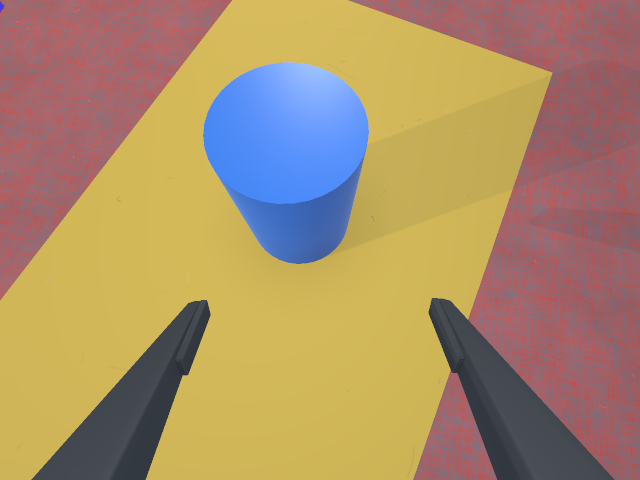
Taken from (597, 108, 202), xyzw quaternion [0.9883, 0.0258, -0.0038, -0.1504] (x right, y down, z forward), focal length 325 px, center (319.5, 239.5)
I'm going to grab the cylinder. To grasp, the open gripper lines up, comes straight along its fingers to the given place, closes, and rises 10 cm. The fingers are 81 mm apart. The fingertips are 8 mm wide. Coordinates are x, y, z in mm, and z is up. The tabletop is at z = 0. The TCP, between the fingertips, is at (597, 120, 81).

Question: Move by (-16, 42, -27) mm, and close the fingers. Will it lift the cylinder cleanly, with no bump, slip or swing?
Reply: No.
